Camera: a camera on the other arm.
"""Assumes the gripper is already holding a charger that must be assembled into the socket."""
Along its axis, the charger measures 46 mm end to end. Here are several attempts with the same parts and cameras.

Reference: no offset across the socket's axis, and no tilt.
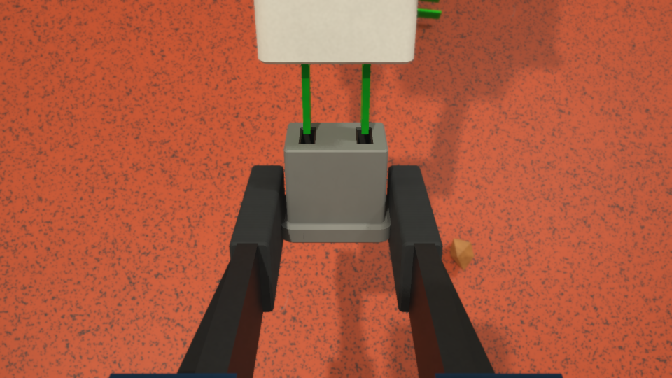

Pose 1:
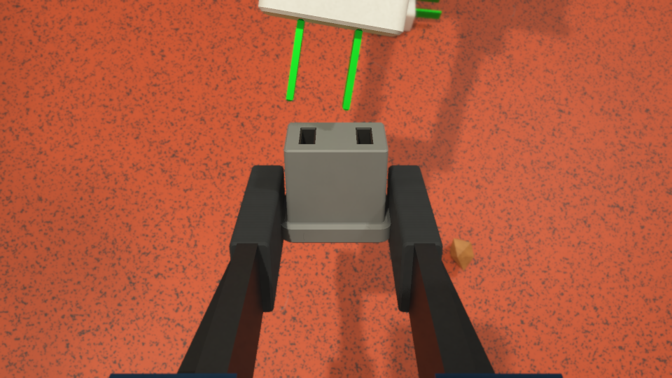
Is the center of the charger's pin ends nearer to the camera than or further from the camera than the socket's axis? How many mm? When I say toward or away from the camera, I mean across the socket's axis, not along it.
4.7 mm further
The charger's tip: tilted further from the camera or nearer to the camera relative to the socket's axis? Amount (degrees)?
18° nearer
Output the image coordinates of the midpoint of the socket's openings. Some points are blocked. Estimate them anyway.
(335, 135)
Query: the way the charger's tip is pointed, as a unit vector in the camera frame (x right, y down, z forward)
[-0.16, 0.96, 0.23]

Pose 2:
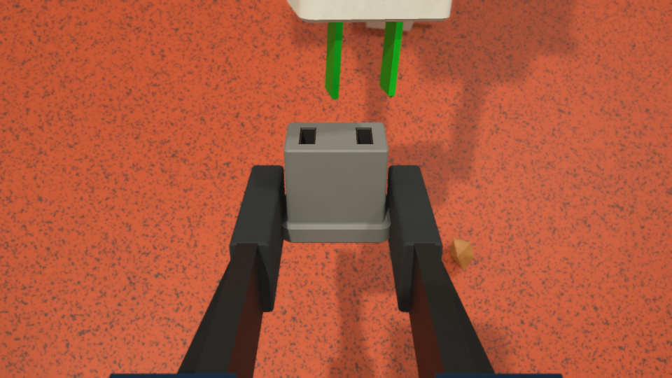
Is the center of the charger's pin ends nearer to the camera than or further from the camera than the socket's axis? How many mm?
2.4 mm further
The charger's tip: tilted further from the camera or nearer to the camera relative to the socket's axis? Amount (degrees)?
1° nearer
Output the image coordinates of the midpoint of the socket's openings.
(335, 135)
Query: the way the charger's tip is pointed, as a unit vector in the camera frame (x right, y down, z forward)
[-0.06, 0.86, 0.51]

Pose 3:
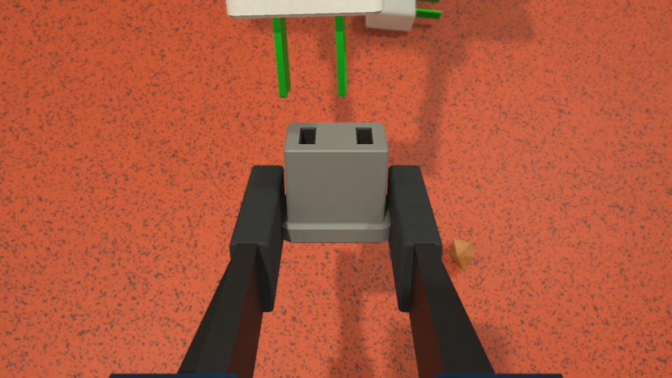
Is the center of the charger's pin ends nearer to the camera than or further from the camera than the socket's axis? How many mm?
2.1 mm further
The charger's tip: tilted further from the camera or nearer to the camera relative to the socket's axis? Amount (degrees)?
5° nearer
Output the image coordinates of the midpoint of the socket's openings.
(335, 135)
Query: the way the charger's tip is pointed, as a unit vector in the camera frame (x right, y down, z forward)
[0.04, 0.89, 0.45]

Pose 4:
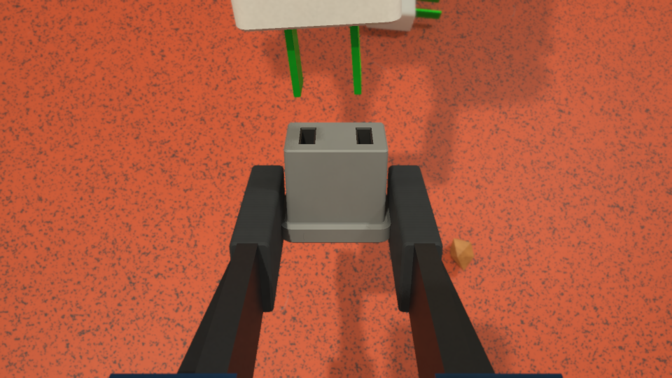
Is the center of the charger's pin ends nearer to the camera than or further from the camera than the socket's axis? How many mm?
0.5 mm nearer
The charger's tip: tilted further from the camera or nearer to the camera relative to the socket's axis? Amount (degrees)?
9° further
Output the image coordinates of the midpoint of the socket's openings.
(335, 135)
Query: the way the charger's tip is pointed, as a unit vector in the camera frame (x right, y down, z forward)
[0.08, 0.75, 0.65]

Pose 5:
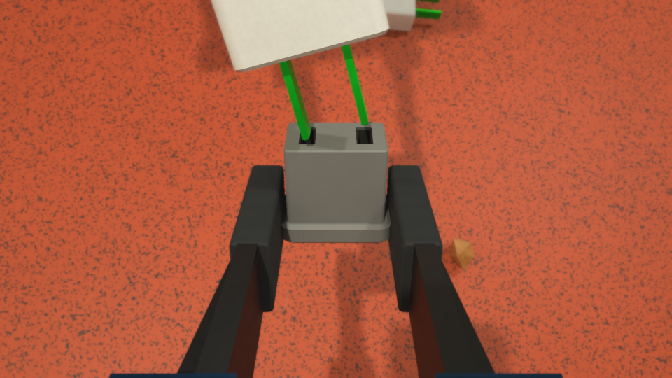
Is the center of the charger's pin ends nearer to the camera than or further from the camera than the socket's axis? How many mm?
5.2 mm nearer
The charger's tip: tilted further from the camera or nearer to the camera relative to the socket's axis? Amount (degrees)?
8° nearer
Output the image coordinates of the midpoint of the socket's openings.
(335, 135)
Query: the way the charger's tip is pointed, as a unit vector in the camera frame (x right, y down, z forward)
[0.26, 0.89, 0.39]

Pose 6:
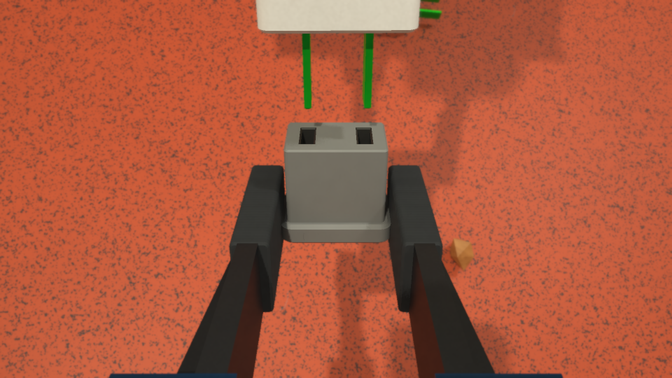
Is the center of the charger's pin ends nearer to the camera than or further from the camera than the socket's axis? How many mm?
0.2 mm nearer
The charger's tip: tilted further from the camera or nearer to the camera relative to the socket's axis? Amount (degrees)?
0°
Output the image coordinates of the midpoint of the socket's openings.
(335, 135)
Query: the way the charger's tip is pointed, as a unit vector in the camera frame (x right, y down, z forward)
[0.00, 0.85, 0.52]

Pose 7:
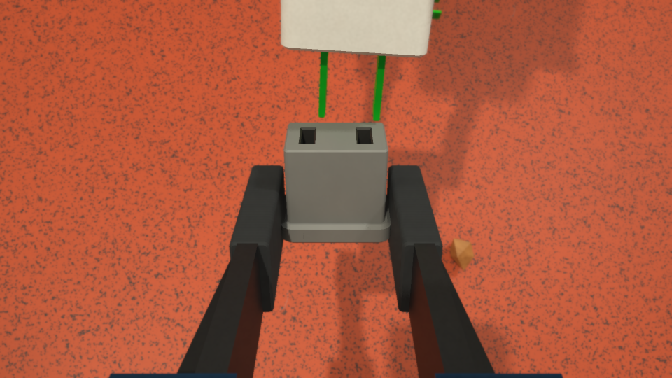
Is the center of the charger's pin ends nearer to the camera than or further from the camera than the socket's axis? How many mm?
8.8 mm further
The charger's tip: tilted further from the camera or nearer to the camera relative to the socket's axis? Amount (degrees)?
2° further
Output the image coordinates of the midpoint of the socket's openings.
(335, 135)
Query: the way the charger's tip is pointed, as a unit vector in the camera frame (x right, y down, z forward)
[-0.05, 0.83, 0.55]
